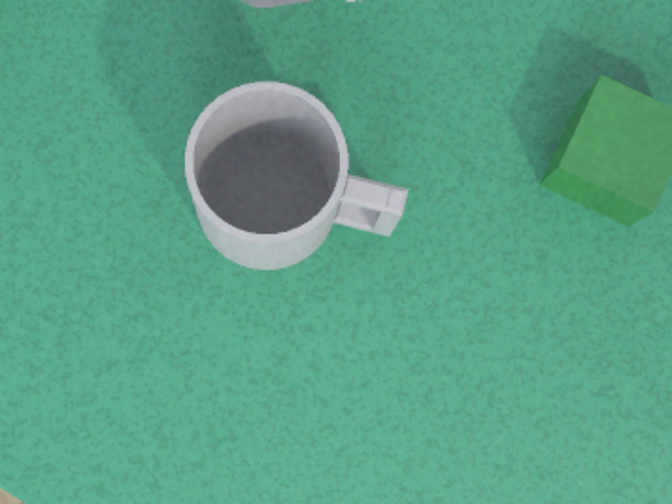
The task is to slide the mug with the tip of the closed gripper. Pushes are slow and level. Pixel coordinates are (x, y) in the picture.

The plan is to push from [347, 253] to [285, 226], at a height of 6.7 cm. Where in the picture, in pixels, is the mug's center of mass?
[280, 187]

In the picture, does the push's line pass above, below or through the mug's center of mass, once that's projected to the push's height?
Below it

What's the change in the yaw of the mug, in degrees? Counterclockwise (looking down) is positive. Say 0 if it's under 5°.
-25
